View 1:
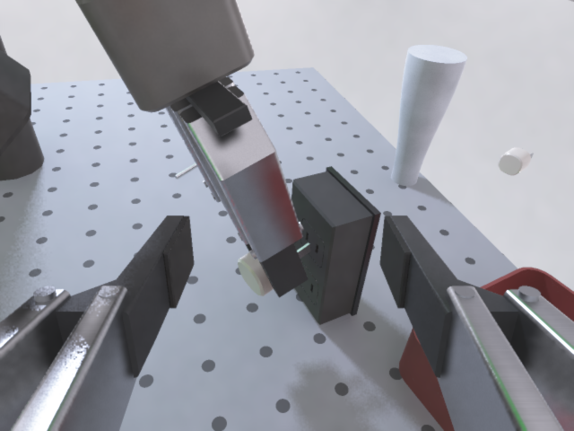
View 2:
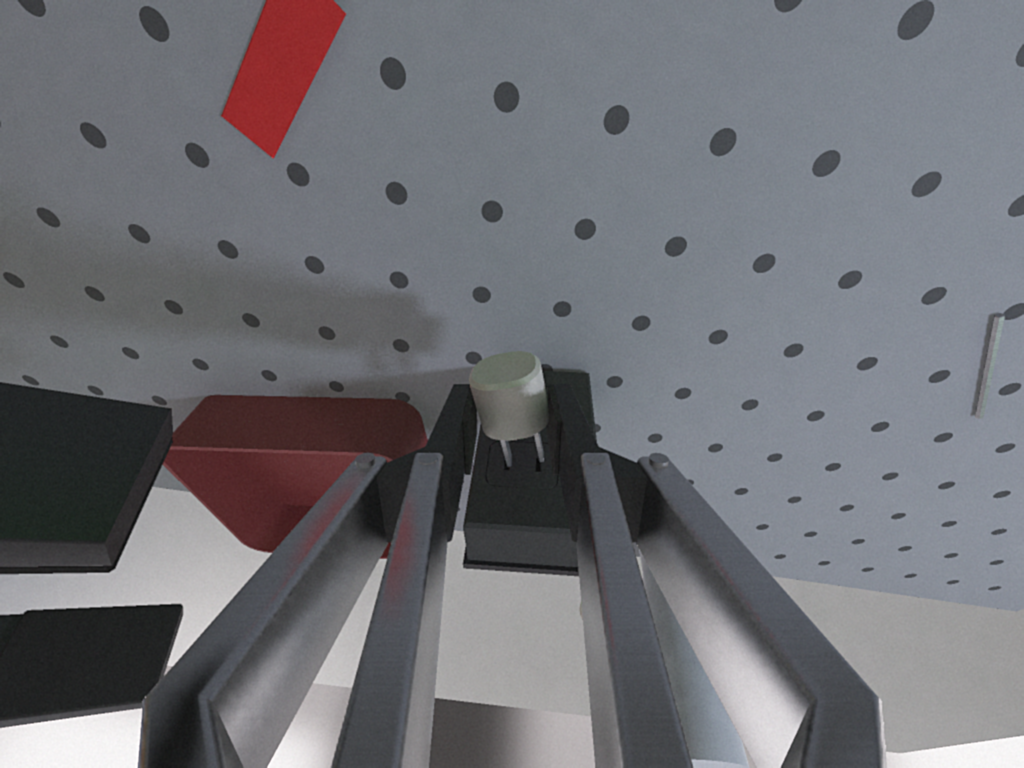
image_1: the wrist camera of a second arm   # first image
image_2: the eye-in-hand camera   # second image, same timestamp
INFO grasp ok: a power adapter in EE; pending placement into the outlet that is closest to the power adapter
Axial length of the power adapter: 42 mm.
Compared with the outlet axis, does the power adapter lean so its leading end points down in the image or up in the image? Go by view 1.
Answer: up
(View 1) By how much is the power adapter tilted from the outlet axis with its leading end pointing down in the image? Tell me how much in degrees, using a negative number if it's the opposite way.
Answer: -16
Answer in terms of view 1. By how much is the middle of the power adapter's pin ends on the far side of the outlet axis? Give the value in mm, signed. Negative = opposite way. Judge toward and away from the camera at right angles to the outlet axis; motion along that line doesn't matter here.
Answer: -1
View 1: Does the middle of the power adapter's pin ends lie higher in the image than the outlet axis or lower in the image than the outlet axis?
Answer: higher
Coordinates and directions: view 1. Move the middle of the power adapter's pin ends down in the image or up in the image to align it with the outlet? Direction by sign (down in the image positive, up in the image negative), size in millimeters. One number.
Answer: 2
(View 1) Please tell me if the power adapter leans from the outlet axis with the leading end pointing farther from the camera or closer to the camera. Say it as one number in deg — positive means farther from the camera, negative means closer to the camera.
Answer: 1
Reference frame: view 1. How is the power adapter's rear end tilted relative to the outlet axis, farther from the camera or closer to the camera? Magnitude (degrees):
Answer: closer, 1°
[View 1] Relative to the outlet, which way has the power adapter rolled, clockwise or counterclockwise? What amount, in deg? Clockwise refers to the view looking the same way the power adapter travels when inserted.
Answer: counterclockwise, 4°
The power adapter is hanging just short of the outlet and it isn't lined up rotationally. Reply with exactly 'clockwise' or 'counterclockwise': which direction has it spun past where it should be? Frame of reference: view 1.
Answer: counterclockwise
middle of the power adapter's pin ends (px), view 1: [303, 241]
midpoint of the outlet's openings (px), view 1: [311, 242]
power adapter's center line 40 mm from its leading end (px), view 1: [251, 277]
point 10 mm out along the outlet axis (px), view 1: [297, 247]
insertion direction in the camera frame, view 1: [0.89, -0.24, 0.38]
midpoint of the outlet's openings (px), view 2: [522, 463]
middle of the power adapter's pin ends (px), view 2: [525, 459]
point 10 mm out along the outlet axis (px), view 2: [522, 447]
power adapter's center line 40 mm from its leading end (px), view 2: [505, 371]
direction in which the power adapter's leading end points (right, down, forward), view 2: [0.19, 0.84, 0.50]
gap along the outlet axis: 5 mm
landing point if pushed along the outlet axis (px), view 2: [525, 467]
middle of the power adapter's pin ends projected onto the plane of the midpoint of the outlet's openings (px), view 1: [311, 239]
